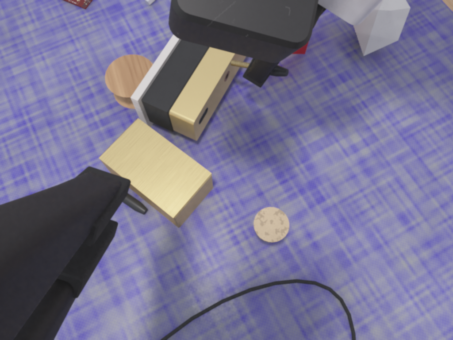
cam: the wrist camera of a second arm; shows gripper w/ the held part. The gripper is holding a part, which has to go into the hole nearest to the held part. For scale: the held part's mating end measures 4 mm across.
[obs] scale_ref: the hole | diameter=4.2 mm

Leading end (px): (231, 62)
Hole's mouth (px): (226, 76)
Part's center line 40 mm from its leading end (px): (281, 71)
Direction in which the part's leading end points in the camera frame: [-0.84, -0.28, 0.46]
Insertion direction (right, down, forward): [-0.89, -0.42, 0.16]

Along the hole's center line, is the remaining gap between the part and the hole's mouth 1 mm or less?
Yes
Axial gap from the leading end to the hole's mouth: 0.6 mm
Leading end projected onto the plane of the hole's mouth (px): (230, 62)

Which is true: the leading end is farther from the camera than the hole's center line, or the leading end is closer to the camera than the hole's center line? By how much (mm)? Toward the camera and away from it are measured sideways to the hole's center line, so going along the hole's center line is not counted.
Unclear from this view: probably between 12.0 mm closer and 1.0 mm farther. I'd look again from closer, or from another side.

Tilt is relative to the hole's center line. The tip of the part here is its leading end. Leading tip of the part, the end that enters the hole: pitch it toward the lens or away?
Toward the lens

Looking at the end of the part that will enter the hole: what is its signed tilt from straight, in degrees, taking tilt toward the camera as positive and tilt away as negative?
-17°

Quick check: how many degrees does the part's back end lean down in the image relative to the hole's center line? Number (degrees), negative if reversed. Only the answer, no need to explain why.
-10
